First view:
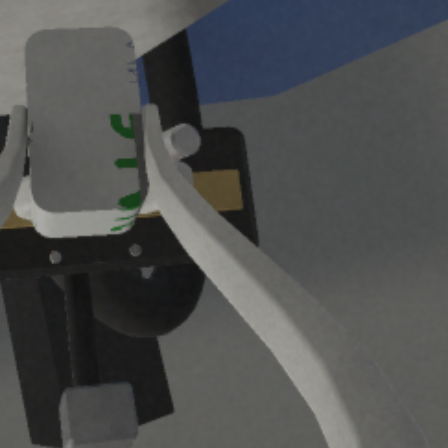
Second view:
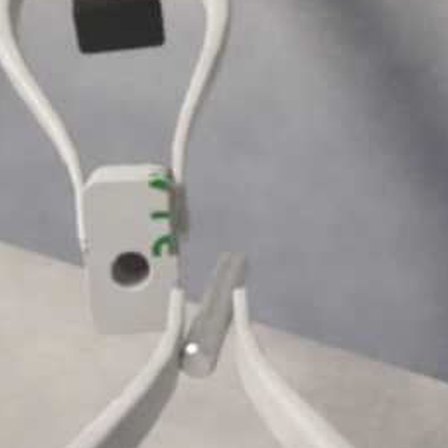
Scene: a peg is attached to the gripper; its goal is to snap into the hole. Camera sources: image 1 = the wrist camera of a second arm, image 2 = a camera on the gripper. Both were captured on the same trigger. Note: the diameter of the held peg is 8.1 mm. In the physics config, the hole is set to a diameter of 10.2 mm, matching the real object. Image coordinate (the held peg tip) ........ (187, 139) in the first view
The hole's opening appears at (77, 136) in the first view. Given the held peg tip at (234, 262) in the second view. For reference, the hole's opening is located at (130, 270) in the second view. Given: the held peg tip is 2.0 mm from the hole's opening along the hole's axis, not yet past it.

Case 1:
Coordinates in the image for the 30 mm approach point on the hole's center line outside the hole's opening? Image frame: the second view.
(122, 309)

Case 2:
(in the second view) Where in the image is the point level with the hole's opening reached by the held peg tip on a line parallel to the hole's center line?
(234, 260)

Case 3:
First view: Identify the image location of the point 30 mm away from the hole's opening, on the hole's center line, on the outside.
(72, 172)

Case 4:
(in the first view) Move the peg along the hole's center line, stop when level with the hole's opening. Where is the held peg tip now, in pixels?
(188, 136)

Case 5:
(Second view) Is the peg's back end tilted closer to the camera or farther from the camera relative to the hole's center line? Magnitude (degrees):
Farther, 10.0°

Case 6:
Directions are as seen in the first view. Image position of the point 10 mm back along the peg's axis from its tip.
(170, 145)

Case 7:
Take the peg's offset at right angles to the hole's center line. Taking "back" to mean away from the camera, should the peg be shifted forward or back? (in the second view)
back

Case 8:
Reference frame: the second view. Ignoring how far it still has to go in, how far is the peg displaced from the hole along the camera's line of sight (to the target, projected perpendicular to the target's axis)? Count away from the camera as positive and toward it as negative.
-2.2 mm

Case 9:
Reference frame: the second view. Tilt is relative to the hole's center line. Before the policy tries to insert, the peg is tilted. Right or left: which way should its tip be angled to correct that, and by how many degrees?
Left, 13.7 degrees

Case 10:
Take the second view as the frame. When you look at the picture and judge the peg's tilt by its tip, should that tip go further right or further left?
The tip should go further left.

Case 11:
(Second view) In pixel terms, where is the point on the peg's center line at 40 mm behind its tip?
(203, 343)

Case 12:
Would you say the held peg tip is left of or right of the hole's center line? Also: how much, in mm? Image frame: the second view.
Right, 27.5 mm

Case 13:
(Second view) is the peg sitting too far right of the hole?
yes

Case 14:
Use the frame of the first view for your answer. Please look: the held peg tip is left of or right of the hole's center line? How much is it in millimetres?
Right, 26.0 mm

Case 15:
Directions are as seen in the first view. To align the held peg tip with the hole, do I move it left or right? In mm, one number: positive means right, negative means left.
-26.0

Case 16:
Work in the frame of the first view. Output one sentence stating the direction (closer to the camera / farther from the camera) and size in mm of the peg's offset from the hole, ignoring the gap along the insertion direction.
The peg is 9.1 mm farther from the camera.

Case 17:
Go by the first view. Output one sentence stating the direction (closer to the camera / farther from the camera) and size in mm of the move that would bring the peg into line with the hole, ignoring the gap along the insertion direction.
Move it 9.1 mm closer to the camera.

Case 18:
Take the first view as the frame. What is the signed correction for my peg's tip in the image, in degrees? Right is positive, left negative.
-16.6°

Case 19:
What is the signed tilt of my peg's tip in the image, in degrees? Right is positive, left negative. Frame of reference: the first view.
16.6°
